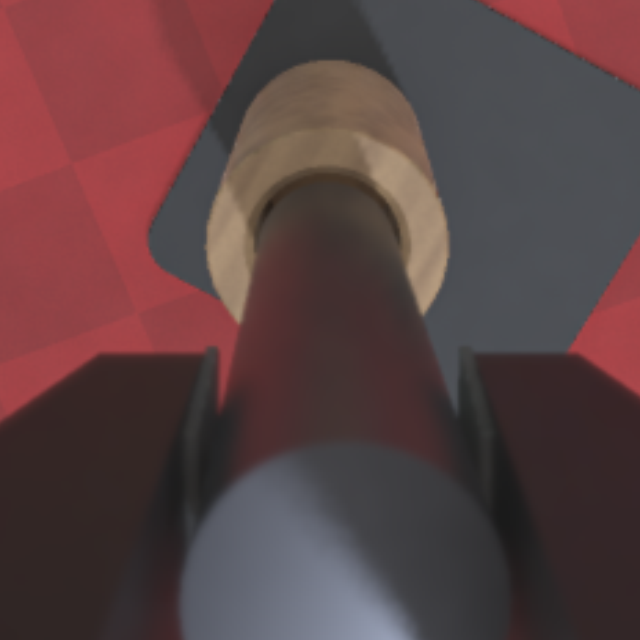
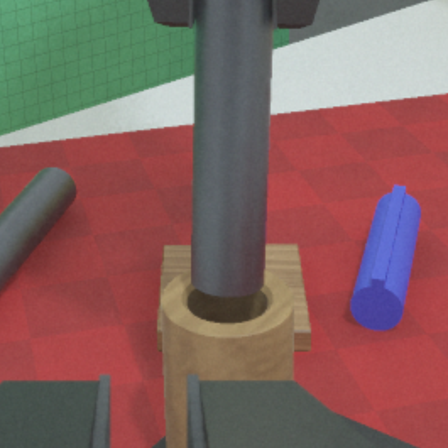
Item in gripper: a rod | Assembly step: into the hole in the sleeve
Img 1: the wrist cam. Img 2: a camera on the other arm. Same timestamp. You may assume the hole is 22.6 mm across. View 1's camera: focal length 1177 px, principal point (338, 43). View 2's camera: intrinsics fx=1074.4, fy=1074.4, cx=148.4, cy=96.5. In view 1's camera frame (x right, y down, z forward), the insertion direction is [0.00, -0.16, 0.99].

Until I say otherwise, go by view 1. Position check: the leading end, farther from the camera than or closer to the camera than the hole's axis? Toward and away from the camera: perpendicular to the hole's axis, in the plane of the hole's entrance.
Closer
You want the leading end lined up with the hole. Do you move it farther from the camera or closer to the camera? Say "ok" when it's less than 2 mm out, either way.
ok
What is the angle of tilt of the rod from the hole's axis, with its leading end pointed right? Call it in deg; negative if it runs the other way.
-1.0
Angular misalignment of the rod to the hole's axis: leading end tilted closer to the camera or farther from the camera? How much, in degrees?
7.0° farther
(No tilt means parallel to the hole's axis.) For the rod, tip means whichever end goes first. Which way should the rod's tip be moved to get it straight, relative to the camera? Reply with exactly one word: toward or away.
toward
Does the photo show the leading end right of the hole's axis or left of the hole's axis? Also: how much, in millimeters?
0.0 mm
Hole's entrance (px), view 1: (327, 246)
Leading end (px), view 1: (327, 250)
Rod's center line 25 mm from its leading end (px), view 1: (329, 292)
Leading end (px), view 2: (227, 280)
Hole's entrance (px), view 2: (227, 297)
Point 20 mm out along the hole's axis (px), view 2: (226, 234)
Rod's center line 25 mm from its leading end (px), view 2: (229, 195)
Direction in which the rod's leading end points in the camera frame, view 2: [0.00, 0.96, 0.26]
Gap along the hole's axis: 4.7 mm
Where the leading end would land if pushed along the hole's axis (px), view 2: (227, 295)
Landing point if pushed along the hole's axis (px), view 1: (327, 239)
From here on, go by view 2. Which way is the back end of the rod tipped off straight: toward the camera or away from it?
The back end is tipped away from the camera.
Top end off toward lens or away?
away
